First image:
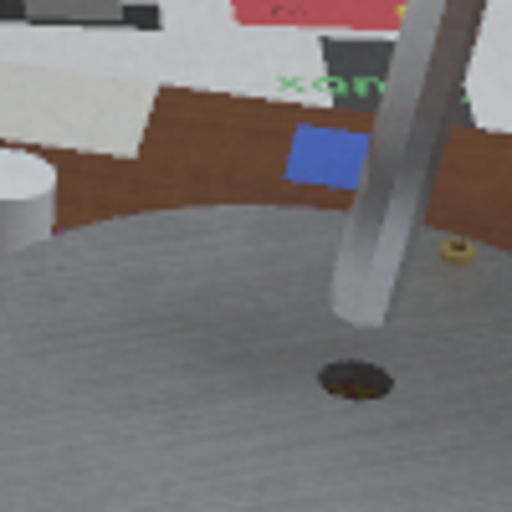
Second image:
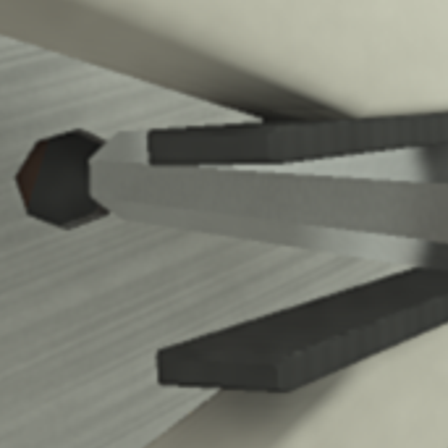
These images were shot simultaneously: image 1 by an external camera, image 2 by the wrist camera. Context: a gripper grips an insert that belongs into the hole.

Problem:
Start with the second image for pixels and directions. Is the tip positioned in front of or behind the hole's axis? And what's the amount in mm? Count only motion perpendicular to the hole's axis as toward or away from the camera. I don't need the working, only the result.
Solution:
Behind, 1.1 mm
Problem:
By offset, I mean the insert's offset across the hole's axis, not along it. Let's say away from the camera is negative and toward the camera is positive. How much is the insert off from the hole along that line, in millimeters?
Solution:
-1.1 mm
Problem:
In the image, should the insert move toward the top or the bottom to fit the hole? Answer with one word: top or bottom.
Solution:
bottom
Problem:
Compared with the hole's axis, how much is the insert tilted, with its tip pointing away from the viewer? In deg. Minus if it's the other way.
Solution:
6.0
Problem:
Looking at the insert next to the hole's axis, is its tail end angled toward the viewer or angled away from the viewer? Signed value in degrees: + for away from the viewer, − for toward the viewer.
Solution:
-6.0
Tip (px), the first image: [361, 307]
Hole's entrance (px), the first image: [355, 380]
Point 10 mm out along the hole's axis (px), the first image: [363, 329]
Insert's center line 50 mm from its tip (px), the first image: [439, 31]
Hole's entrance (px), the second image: [73, 179]
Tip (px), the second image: [140, 173]
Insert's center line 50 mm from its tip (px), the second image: [341, 191]
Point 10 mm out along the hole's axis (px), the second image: [109, 182]
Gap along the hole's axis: 15.0 mm
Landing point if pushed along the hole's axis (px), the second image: [84, 169]
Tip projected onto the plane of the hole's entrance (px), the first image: [348, 384]
